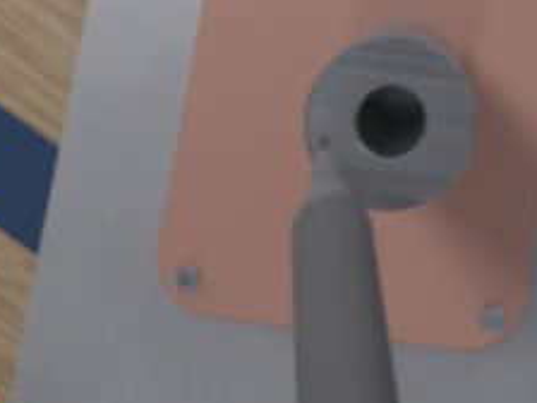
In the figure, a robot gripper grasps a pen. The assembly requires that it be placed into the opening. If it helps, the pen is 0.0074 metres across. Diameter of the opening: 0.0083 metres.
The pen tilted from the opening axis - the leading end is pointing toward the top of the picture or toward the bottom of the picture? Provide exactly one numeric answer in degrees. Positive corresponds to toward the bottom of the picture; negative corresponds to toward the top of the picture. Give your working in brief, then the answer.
Leading end at (323, 138)
30 mm back along its center line: (339, 316)
If it were straight, that would be at (289, 187)
The difference has a component of 136.2 px toward the bottom of the picture
At about 12.99 px/mm, that's 136.2 / 12.99 = 10.5 mm
Its tail end leans asin(10.5 / 30) = 20° that way, so its leading end points toward the top of the picture
Answer: -20

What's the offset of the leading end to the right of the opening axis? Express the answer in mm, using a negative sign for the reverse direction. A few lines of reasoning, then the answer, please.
Leading end at (323, 138), opening at (390, 122)
Gap along the axis ≈ 13.8 mm
Pushed straight in, it lands at (333, 122)
Its miss has a component of 56.8 px to the left
Scale that way ≈ 8.58 px/mm
Offset = 56.8 / 8.58 = 6.6 mm
Answer: -6.6

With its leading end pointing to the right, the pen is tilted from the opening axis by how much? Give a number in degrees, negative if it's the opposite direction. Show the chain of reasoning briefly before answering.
Leading end at (323, 138)
30 mm back along its center line: (339, 316)
If it were straight, that would be at (289, 187)
The difference has a component of 50.8 px to the right
At about 12.47 px/mm, that's 50.8 / 12.47 = 4.1 mm
Its tail end leans asin(4.1 / 30) = 8° that way, so its leading end points to the left
Answer: -8
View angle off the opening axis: 7°
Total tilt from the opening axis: 22°
